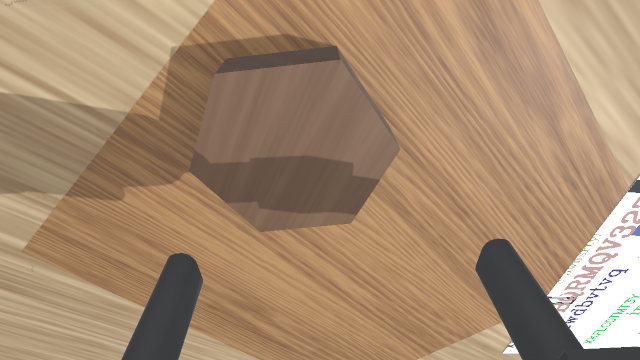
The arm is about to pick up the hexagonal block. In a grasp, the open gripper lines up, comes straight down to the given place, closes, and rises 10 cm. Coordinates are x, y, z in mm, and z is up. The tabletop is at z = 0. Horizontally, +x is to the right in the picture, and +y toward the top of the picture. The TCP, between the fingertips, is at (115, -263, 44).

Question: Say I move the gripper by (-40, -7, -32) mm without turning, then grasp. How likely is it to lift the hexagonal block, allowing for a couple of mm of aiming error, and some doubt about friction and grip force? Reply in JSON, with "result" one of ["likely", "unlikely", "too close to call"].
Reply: {"result": "unlikely"}

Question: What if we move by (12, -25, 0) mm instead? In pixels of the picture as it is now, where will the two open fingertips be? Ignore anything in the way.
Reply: (241, 306) and (488, 295)

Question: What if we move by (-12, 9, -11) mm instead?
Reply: (172, 230) and (440, 218)

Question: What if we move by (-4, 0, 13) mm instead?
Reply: (177, 297) and (479, 284)

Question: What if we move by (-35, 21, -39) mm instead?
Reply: (132, 164) and (371, 154)
